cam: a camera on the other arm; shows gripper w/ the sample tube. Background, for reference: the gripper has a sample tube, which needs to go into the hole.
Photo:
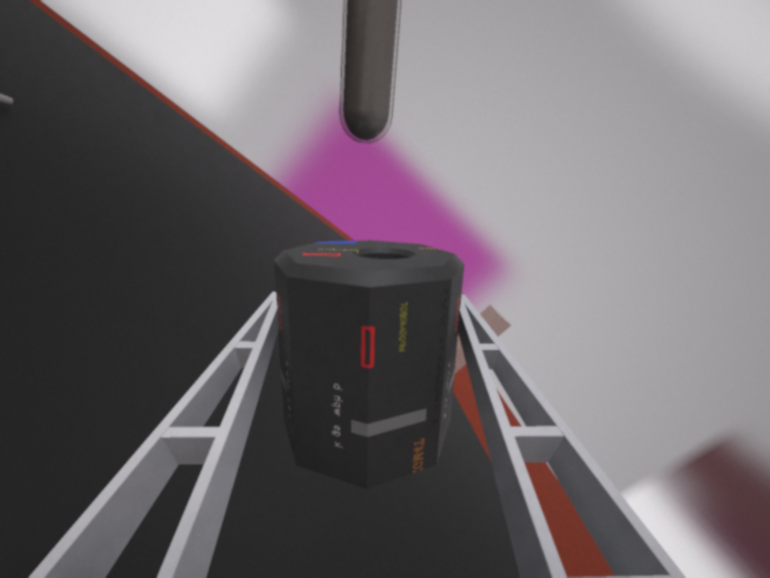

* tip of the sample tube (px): (364, 143)
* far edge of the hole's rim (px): (383, 248)
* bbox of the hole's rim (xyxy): [356, 248, 411, 258]
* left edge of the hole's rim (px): (356, 252)
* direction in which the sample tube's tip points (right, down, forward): [-0.08, 0.95, 0.31]
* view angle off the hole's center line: 80°
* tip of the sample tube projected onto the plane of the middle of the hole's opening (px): (363, 253)
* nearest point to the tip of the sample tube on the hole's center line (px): (386, 144)
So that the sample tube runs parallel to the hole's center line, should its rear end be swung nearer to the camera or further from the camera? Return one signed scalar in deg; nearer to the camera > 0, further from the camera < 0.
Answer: -2
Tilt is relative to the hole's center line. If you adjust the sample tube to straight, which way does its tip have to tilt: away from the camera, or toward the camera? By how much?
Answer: Toward the camera, 2 degrees
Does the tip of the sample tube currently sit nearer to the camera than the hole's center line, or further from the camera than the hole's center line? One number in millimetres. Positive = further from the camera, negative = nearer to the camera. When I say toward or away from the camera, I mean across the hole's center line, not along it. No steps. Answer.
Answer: -0.9
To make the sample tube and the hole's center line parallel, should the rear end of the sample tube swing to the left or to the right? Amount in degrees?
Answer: left, 3°
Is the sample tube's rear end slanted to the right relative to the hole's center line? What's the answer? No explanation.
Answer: yes
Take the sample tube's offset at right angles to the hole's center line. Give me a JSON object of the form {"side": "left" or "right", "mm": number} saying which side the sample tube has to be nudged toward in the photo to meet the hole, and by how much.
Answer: {"side": "right", "mm": 5.2}
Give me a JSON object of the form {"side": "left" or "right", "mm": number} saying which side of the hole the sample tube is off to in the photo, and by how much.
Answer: {"side": "left", "mm": 5.2}
